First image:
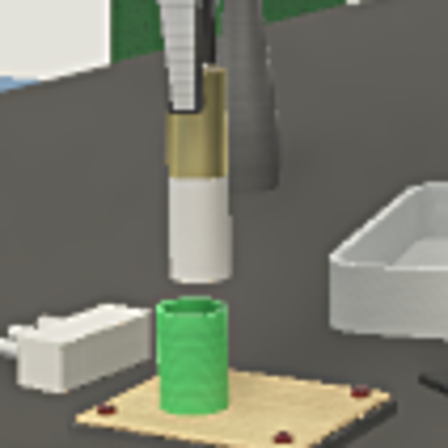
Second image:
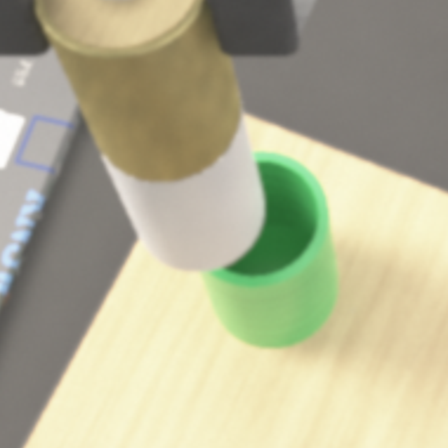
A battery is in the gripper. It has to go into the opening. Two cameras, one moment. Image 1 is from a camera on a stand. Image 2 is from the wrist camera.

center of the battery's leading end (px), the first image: [200, 276]
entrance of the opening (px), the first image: [191, 307]
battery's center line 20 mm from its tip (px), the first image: [198, 194]
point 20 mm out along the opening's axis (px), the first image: [190, 225]
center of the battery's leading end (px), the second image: [200, 212]
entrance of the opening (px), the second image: [257, 216]
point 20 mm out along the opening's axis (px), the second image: [239, 145]
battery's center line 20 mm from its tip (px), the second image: [174, 136]
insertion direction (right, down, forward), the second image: [0.00, 0.52, 0.86]
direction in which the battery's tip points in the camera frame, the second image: [0.00, 0.52, 0.86]
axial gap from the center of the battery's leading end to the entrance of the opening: 8.8 mm
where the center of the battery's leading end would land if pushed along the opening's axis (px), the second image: [210, 240]
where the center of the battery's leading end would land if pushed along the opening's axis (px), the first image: [201, 313]

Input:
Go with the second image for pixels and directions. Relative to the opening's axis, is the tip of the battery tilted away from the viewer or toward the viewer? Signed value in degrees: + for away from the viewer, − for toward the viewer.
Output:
0

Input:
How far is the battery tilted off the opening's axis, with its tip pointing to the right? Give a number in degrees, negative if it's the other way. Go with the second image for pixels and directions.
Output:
0

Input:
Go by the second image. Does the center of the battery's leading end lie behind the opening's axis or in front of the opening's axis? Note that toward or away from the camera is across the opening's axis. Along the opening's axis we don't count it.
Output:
in front

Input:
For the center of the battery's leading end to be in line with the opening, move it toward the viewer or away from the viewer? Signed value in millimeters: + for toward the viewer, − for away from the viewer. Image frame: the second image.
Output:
-1.1

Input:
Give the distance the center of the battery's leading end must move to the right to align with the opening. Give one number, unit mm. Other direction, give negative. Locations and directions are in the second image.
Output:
6.0

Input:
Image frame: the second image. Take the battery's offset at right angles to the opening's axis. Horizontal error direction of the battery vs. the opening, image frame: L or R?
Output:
L

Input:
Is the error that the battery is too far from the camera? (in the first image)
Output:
No
